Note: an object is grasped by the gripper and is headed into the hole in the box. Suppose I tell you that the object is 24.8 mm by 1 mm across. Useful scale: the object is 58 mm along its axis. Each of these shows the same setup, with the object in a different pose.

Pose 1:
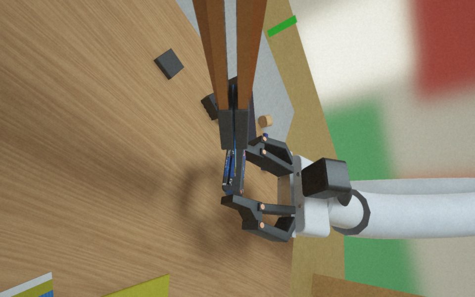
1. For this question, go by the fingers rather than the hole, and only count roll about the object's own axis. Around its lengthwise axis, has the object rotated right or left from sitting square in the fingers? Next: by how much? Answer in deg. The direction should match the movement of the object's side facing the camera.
Left, 1.3 deg
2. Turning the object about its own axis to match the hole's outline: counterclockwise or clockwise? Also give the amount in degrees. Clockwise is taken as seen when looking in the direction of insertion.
Clockwise, 6.1 deg
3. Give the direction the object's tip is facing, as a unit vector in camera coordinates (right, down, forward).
[0.02, 0.66, 0.75]

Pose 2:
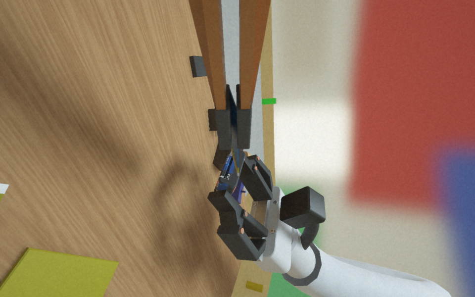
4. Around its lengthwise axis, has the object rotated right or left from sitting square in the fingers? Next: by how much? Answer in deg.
Right, 10.9 deg
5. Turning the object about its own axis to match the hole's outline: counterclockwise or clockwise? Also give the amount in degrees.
Clockwise, 26.5 deg
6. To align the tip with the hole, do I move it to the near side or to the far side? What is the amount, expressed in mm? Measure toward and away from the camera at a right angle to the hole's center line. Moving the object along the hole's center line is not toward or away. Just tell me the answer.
Far side, 8 mm
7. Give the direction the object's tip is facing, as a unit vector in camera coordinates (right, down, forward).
[0.02, 0.66, 0.75]

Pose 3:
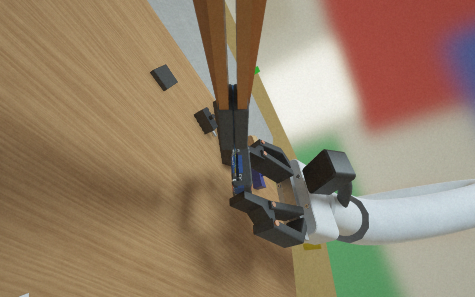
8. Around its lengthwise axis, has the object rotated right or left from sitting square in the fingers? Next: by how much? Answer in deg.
0.0 deg
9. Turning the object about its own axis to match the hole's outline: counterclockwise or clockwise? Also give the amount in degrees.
Counterclockwise, 1.1 deg
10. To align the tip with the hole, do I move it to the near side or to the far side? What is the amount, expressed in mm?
Far side, 2 mm
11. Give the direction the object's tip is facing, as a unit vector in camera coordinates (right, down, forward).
[0.02, 0.66, 0.75]

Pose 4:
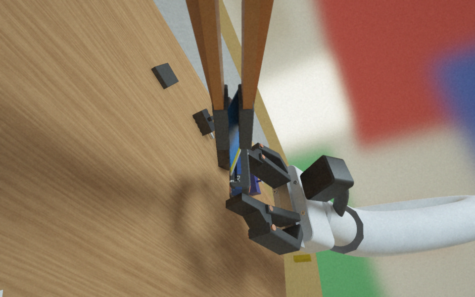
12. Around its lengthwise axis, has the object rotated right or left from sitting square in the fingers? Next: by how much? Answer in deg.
Left, 18.1 deg
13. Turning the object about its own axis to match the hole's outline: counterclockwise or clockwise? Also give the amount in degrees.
Counterclockwise, 18.1 deg
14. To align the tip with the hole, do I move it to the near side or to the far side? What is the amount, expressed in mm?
0 mm
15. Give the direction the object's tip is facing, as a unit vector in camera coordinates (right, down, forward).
[0.02, 0.66, 0.75]

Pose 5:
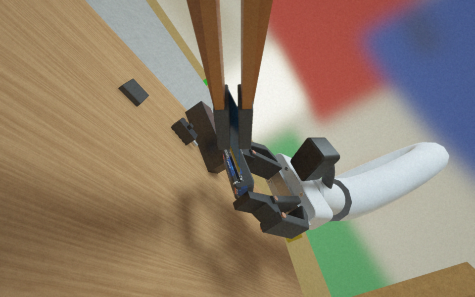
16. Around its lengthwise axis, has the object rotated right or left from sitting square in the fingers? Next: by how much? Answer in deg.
Right, 15.6 deg
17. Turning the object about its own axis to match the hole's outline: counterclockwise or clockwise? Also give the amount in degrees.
0.0 deg
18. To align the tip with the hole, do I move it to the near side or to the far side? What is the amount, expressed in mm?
0 mm
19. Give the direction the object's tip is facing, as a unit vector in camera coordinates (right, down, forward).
[0.02, 0.65, 0.76]

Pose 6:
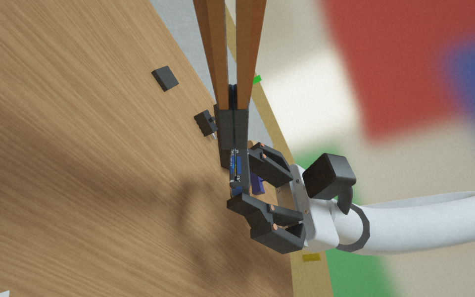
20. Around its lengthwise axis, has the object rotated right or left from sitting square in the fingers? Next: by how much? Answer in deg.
0.0 deg
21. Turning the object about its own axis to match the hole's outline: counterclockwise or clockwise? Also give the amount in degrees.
0.0 deg
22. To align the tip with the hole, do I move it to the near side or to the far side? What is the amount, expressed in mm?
0 mm
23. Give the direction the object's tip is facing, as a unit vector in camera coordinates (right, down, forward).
[0.02, 0.66, 0.75]

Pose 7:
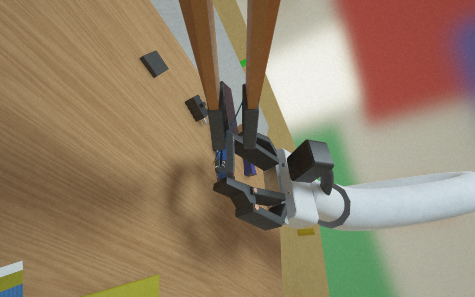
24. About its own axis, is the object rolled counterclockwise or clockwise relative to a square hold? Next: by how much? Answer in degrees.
Clockwise, 21.4 deg
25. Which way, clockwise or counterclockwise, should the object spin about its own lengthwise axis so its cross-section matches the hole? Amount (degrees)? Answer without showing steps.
Counterclockwise, 20.0 deg
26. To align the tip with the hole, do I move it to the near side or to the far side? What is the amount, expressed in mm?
Far side, 5 mm
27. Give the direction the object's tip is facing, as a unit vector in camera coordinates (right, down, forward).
[-0.26, 0.42, 0.87]

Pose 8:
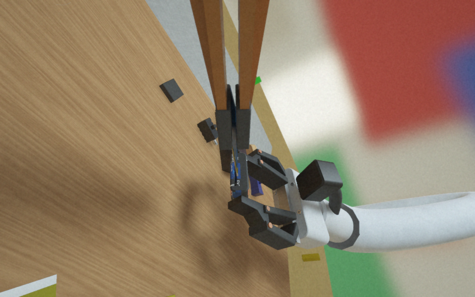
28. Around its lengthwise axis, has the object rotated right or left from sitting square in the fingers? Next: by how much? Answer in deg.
Right, 7.7 deg
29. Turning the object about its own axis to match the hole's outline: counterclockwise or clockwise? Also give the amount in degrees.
Clockwise, 7.7 deg
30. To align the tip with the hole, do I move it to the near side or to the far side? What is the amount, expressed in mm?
Far side, 8 mm
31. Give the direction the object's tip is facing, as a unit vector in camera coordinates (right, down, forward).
[0.02, 0.66, 0.75]
